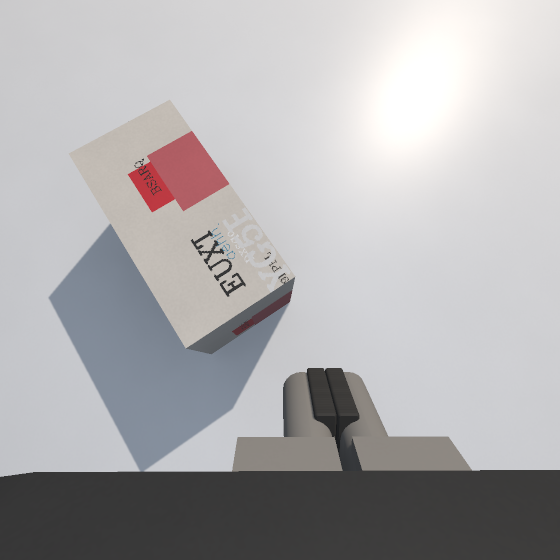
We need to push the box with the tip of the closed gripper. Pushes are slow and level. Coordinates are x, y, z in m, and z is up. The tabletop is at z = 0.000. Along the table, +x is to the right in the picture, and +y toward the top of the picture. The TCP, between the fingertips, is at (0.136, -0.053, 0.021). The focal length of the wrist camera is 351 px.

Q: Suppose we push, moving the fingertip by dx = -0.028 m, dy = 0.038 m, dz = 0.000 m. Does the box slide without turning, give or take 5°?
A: Yes.

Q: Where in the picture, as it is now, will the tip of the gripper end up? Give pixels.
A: (239, 282)

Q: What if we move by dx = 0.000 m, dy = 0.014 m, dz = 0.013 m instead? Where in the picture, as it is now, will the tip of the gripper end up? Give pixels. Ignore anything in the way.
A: (327, 348)
